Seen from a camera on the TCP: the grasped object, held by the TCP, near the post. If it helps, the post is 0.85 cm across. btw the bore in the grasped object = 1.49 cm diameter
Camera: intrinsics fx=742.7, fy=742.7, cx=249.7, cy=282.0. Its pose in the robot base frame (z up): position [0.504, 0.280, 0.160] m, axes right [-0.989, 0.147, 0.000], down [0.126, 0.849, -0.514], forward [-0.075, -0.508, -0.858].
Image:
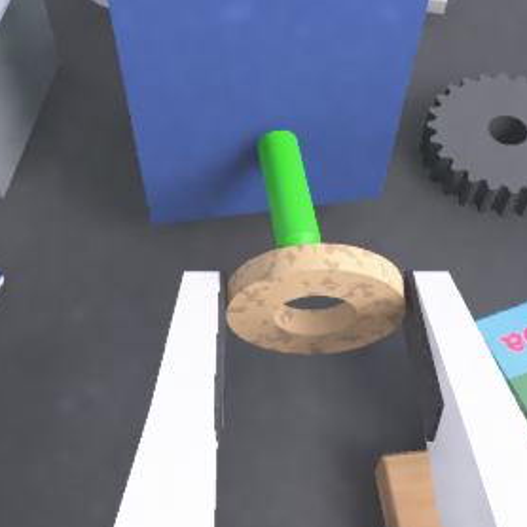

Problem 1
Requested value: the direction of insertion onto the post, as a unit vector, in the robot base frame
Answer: [0.00, -1.00, 0.00]

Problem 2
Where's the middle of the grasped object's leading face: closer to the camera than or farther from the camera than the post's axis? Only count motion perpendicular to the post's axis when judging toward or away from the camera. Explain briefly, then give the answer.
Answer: Leading end at (314, 290), post at (300, 252)
Gap along the axis ≈ 11.7 mm
Pushed straight on, it lands at (302, 238)
Its miss has a component of 13.3 px closer to the camera
Scale that way ≈ 2.8 px/mm
Offset = 13.3 / 2.8 = 4.8 mm
Answer: closer

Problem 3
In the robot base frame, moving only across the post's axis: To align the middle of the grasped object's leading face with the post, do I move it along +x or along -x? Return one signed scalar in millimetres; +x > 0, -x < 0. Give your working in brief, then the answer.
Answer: Move right ≈ -0.9 mm, along [-0.98, 0.00, 0.18]
Move farther from the camera ≈ 4.8 mm, along [-0.18, 0.00, -0.98]
x: -0.9 × -0.98 + 4.8 × -0.18 = 0.0 mm
Answer: 0.0

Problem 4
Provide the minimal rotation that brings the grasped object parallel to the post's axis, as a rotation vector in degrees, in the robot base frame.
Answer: [0, 0, 8]

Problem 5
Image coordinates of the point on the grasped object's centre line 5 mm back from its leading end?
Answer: (315, 315)

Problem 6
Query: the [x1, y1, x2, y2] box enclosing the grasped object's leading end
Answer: [227, 242, 402, 330]

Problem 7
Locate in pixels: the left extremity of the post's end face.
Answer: (287, 254)

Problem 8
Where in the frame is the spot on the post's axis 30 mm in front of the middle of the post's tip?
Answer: (331, 393)

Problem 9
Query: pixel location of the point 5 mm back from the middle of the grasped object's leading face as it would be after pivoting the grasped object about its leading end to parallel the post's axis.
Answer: (319, 314)
